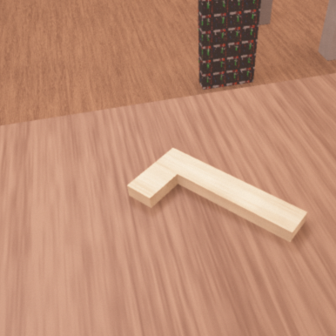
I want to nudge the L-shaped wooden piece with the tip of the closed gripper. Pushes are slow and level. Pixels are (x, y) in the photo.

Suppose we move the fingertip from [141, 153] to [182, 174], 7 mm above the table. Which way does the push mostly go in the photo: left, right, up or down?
right

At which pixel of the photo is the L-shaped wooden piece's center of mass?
[210, 189]

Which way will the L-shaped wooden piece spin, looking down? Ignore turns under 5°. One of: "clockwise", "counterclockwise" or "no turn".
no turn
